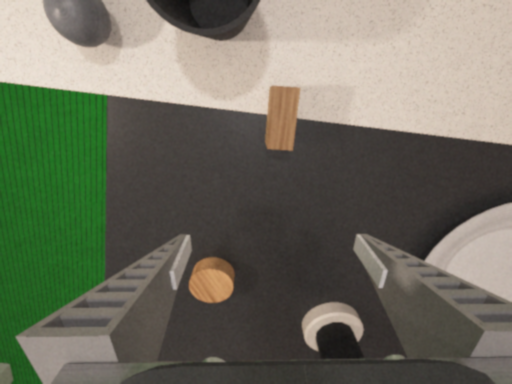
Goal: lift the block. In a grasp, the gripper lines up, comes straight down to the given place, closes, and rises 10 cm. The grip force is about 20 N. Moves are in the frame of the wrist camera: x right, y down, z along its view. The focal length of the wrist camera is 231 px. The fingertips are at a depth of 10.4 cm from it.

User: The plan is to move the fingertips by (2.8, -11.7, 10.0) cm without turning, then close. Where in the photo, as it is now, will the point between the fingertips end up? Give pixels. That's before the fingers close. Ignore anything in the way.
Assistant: (295, 85)

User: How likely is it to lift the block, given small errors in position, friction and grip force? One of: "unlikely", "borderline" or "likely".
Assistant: borderline
